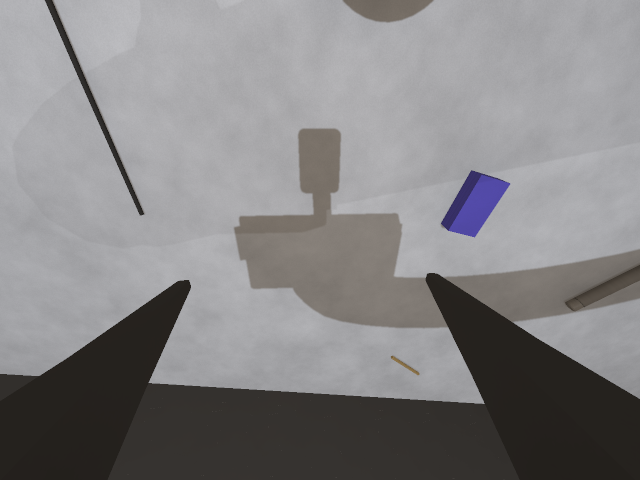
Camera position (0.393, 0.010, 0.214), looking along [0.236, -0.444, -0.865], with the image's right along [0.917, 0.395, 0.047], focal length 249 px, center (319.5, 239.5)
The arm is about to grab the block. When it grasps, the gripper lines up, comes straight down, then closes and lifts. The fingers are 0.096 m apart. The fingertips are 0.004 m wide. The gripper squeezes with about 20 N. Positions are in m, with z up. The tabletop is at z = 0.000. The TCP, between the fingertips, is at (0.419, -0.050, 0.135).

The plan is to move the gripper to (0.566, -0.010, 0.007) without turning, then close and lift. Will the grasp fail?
No.

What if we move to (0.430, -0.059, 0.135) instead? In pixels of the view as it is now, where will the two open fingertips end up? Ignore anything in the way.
(213, 307) and (433, 299)

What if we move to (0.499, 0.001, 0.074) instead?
(384, 192) and (538, 189)

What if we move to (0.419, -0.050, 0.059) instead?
(236, 208) and (379, 206)

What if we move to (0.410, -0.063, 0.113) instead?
(183, 268) and (378, 263)
